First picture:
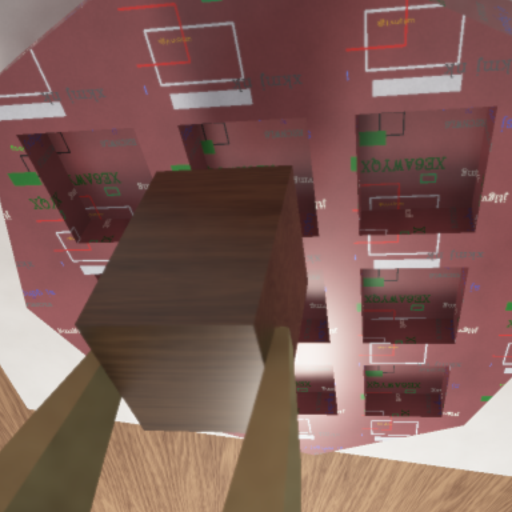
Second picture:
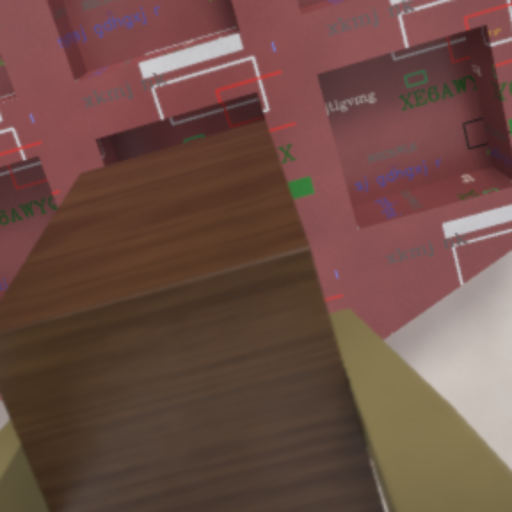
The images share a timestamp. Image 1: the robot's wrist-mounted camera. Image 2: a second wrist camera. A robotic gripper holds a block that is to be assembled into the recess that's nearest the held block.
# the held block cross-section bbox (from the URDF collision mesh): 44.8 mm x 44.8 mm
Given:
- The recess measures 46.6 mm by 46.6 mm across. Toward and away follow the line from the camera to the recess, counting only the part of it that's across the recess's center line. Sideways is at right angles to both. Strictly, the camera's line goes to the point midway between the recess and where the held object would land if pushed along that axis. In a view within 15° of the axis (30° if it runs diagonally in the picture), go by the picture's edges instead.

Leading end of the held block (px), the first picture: [238, 230]
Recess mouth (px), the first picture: [254, 185]
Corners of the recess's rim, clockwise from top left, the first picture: [177, 125], [306, 117], [319, 236], [212, 239]
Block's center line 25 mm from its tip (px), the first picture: [224, 276]
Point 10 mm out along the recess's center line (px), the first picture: [249, 200]
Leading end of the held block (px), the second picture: [200, 233]
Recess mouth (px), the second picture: [200, 193]
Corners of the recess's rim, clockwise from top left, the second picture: [95, 139], [257, 91], [301, 245], [147, 287]
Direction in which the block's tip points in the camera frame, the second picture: [0.00, -0.24, 0.97]
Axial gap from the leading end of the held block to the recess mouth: 29.6 mm
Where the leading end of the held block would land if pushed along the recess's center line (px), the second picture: [201, 193]
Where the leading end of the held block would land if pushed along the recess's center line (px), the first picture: [253, 185]
